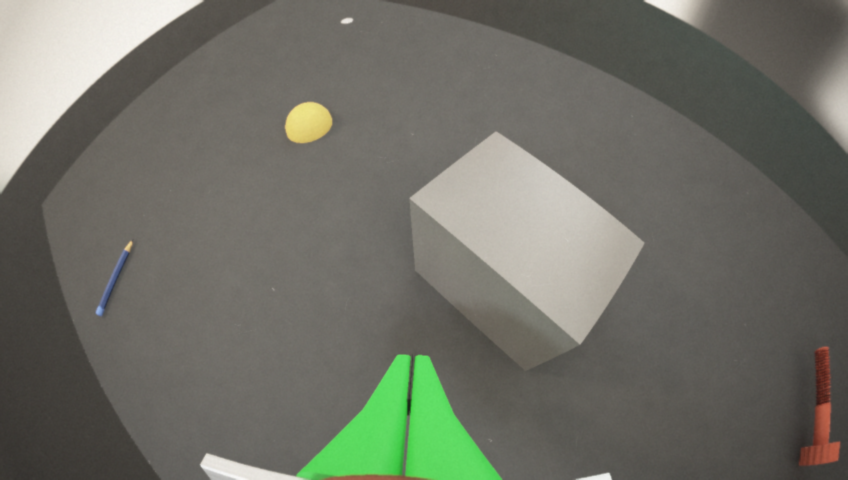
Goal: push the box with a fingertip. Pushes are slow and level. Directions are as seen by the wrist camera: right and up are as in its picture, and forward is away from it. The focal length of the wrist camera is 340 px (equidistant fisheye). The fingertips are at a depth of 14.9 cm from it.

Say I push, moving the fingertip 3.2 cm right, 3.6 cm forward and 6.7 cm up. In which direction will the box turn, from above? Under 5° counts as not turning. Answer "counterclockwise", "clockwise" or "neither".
clockwise

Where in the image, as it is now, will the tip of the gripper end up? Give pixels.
(472, 219)

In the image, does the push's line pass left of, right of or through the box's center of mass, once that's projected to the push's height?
Left of it

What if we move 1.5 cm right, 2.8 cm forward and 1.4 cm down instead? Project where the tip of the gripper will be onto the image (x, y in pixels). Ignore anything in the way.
(442, 368)

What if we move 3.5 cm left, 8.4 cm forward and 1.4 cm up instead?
(366, 300)

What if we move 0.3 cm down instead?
(413, 368)
